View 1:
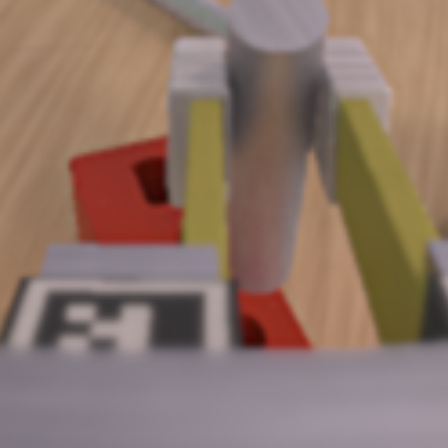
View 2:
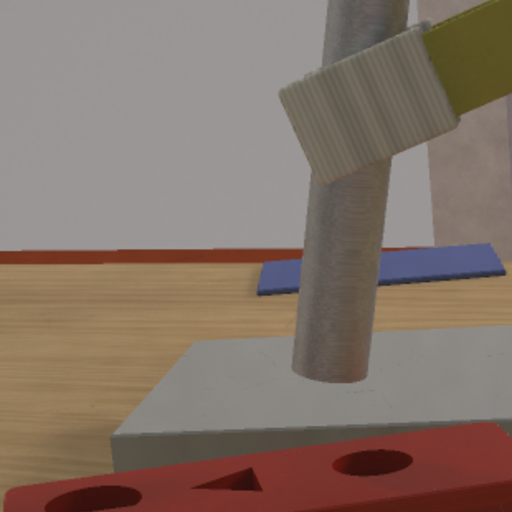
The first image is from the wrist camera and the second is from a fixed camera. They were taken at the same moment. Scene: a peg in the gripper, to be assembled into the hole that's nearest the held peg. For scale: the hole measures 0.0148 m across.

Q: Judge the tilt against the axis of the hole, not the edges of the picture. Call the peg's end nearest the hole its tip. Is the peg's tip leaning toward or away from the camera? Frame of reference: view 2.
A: It's leaning away from the camera.
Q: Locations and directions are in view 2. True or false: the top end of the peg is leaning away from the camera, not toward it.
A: False
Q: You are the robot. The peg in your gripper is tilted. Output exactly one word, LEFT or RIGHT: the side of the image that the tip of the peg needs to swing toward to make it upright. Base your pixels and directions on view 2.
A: RIGHT
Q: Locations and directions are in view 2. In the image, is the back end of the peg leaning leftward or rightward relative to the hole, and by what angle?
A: Rightward, 11°
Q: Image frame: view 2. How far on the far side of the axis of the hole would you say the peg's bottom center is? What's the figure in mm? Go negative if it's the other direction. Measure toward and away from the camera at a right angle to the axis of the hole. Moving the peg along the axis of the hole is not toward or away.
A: 6
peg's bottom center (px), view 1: (257, 262)
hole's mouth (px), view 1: (231, 339)
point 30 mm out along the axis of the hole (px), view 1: (237, 244)
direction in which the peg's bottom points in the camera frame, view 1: [0.02, 0.66, 0.75]
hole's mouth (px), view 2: (372, 462)
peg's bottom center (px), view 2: (329, 370)
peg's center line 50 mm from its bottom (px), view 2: (358, 99)
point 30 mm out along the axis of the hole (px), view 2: (359, 301)
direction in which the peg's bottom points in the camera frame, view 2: [-0.10, 0.96, 0.25]
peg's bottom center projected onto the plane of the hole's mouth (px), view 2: (336, 455)
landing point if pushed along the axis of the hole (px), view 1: (253, 311)
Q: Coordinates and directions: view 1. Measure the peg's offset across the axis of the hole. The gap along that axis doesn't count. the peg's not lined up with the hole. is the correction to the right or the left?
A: to the left
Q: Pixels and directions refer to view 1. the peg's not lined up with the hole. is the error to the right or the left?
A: to the right
